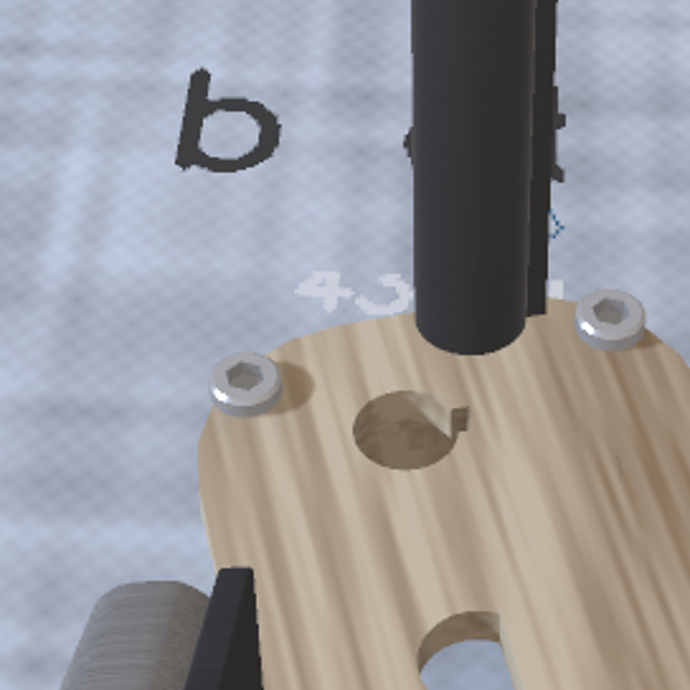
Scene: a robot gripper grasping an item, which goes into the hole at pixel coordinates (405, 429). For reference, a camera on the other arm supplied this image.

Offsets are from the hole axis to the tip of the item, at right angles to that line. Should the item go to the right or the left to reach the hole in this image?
The left

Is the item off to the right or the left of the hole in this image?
The right

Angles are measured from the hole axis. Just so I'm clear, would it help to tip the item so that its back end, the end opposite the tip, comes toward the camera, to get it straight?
Yes

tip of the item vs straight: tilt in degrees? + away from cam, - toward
-2°

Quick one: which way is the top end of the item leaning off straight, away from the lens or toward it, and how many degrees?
Away from the lens, 2°

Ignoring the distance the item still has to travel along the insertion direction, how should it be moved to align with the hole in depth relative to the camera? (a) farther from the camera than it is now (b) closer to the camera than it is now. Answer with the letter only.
a
